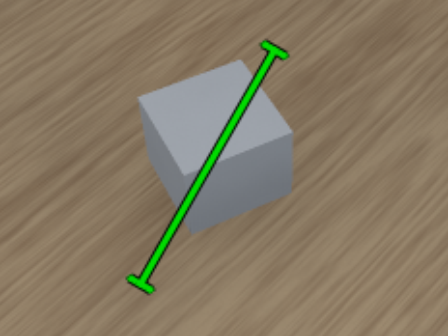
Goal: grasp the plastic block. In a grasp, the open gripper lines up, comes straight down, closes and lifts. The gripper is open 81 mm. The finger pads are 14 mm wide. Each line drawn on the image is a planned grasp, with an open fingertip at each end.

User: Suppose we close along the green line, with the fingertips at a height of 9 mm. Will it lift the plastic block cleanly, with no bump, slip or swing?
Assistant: Yes.
